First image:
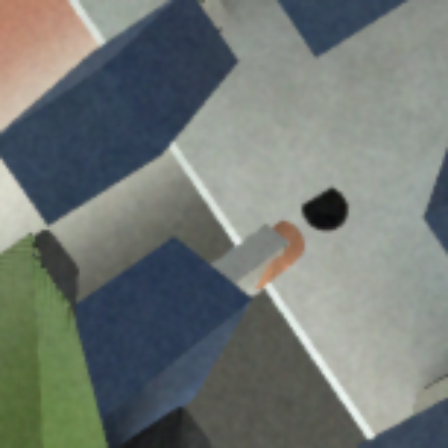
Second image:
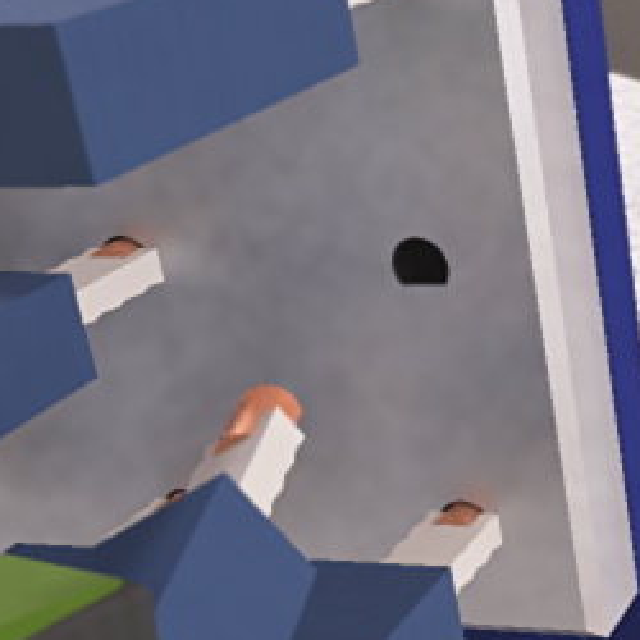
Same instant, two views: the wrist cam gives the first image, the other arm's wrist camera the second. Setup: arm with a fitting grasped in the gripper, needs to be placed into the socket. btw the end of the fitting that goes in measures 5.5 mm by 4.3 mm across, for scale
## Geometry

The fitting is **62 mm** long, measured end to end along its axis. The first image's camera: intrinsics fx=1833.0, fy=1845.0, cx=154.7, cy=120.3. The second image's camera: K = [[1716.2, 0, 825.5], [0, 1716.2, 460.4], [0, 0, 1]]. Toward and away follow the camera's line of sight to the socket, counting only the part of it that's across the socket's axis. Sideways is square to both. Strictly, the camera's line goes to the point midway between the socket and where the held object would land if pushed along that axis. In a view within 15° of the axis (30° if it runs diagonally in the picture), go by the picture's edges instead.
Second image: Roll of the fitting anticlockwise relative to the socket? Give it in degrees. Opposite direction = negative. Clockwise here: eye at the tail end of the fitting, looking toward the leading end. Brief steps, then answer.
Across its leading end, its midline runs from (255, 392) to (286, 427)
Matched to the socket, that would run from (265, 389) to (277, 430)
So it's rolled about 26° anticlockwise
Final answer: 26

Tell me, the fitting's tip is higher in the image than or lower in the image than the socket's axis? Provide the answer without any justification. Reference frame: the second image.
Lower

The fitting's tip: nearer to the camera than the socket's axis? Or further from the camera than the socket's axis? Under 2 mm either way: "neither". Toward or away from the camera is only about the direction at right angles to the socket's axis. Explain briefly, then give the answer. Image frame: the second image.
The second image: leading end at (271, 410), socket at (420, 266)
The first image: leading end at (284, 241), socket at (324, 208)
Let g be the gap along the axis, d the offset away from the second image's camera, and s the offset downward in the second image
s ≈ 2.4 mm
In the second image it looks 18.6 mm out along the axis: 0.54 g + 0.84 d - 0.01 s = 18.6
In the first image it looks 5.6 mm out along the axis: 0.36 g - 0.93 d + 0.03 s = 5.6
Solving: g = 27.3 mm, d = 4.6 mm
Final answer: Further

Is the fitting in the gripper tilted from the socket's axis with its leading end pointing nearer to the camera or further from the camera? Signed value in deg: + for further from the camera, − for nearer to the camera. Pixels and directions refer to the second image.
8

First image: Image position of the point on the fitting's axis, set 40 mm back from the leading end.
(108, 376)

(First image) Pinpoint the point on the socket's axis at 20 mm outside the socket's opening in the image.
(298, 261)

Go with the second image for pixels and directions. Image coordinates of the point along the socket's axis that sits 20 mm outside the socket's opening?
(326, 335)

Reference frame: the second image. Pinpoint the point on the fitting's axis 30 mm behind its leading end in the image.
(174, 607)

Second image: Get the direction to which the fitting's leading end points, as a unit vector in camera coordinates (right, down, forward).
[-0.03, -0.53, 0.85]

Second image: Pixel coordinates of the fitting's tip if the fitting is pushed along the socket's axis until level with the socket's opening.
(404, 307)

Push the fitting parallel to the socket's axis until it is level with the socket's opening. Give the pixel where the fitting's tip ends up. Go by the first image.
(322, 171)
